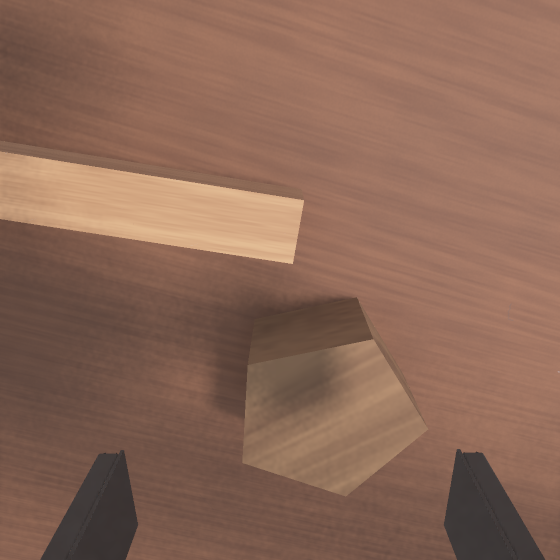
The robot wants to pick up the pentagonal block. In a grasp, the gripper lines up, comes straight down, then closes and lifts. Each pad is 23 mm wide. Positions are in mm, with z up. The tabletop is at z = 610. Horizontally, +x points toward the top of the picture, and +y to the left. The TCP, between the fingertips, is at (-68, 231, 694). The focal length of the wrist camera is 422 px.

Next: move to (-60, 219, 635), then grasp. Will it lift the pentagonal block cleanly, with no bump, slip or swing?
Yes

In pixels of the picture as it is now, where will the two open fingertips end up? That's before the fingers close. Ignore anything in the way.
(217, 335) and (426, 333)
